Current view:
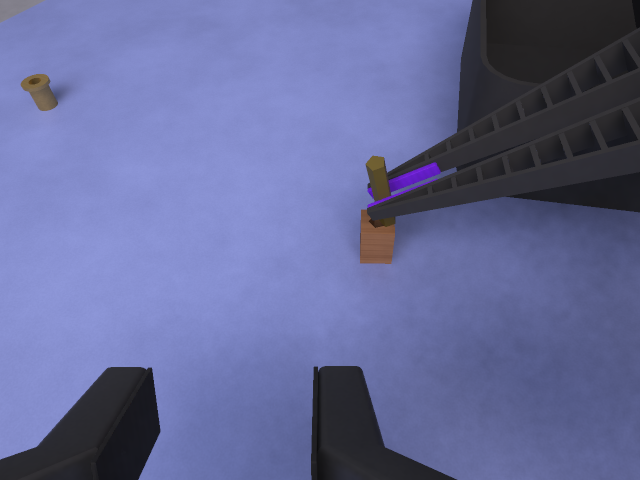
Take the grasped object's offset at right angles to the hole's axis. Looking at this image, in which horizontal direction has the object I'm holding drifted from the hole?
To the right.
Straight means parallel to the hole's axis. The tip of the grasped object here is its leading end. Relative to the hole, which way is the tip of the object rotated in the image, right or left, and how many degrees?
Right, 10 degrees
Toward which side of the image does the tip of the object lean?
Right
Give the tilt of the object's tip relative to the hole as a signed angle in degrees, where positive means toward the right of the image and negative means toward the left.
+10°
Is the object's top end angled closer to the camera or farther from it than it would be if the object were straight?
It's angled closer to the camera.
